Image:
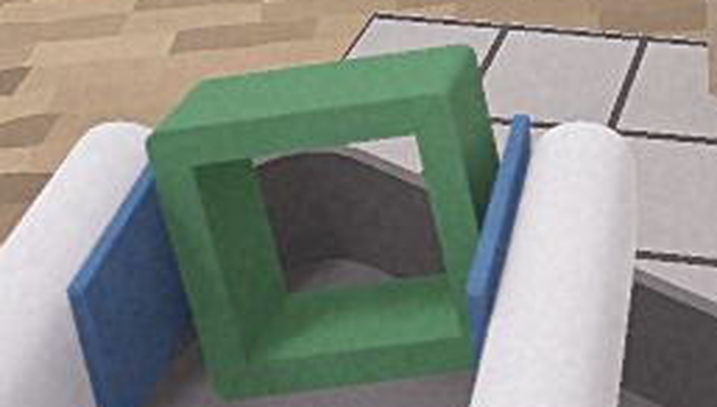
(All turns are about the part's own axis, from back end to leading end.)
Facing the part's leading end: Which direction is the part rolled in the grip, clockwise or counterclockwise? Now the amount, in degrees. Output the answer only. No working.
Clockwise, 9°
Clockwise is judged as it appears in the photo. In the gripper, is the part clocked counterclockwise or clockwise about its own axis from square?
Counterclockwise
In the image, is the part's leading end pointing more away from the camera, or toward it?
Away
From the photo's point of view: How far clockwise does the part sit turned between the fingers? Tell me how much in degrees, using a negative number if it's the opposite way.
-9
